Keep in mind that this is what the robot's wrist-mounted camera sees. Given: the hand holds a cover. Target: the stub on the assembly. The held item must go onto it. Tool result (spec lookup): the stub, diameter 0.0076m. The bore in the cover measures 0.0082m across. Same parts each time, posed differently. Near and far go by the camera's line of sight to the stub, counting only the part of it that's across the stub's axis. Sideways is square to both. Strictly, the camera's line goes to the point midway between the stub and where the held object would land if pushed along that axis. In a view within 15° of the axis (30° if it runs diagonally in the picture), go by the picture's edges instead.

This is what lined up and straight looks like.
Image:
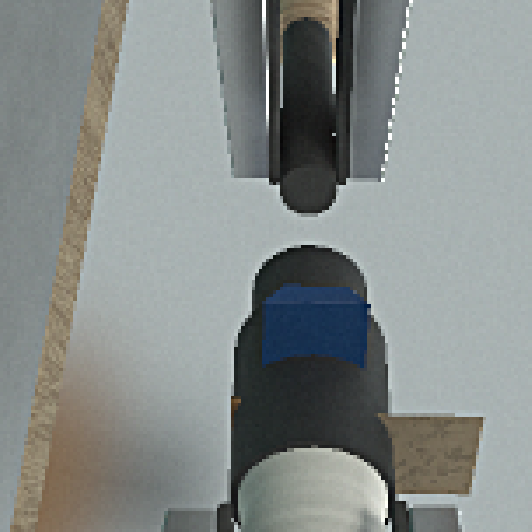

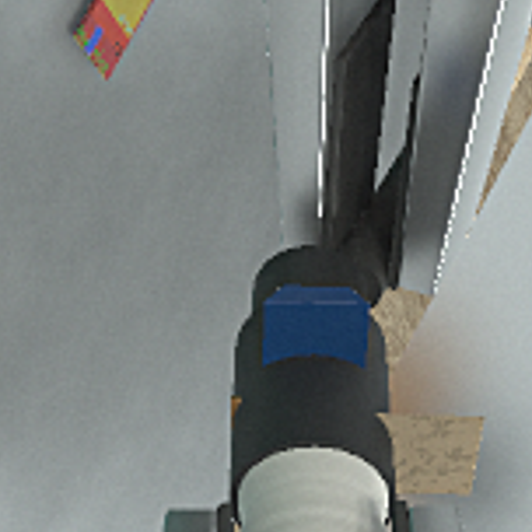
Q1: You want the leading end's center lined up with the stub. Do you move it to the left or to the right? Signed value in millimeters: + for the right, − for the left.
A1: 4.0
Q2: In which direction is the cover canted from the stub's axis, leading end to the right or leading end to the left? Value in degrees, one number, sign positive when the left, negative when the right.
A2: 20
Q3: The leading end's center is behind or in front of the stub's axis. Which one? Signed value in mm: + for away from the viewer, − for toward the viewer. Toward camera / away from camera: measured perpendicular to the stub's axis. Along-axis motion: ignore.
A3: 2.3
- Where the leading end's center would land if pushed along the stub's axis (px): (317, 279)

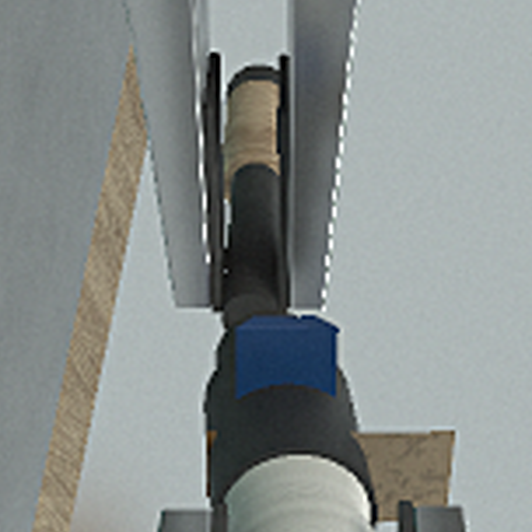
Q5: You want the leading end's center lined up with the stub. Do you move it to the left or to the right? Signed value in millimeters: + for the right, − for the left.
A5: -2.9
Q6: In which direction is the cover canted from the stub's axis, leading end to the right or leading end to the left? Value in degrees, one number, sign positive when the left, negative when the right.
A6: 5
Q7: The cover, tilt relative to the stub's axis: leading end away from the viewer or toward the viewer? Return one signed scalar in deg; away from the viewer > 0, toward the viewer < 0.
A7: 5
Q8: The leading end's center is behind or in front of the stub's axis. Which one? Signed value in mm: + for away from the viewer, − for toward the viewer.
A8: -1.5
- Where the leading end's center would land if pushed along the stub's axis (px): (271, 310)

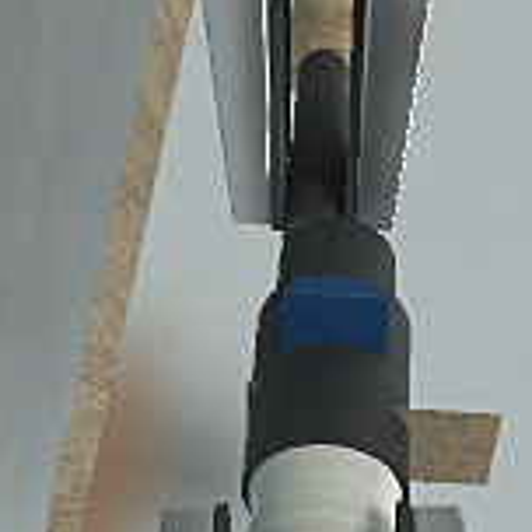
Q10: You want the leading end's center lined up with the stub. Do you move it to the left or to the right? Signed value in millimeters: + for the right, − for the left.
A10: -3.2
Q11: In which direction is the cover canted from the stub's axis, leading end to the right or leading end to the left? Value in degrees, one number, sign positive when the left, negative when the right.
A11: 0
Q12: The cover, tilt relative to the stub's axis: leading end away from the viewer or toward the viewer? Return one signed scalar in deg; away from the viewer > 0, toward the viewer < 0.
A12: -5
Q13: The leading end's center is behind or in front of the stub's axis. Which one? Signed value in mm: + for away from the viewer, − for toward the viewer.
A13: -1.3
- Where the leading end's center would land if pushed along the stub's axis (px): (339, 232)

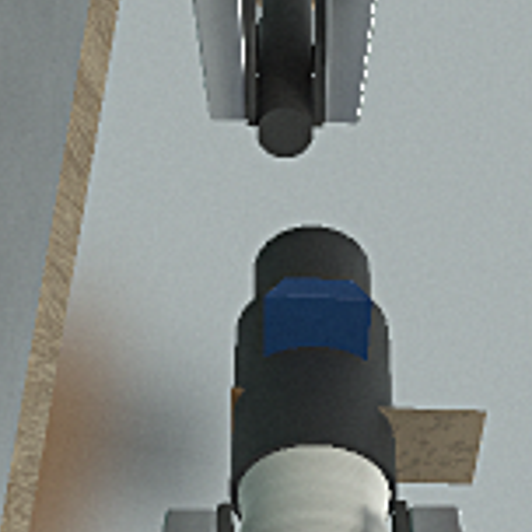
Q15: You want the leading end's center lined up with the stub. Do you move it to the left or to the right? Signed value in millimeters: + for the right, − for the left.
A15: -3.4
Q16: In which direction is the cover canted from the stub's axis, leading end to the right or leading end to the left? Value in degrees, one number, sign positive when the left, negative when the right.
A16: 0
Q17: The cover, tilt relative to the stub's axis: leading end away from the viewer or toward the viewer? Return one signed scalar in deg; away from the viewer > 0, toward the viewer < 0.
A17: -2
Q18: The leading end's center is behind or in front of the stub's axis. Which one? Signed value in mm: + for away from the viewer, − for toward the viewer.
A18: 0.2
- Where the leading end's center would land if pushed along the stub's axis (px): (310, 135)
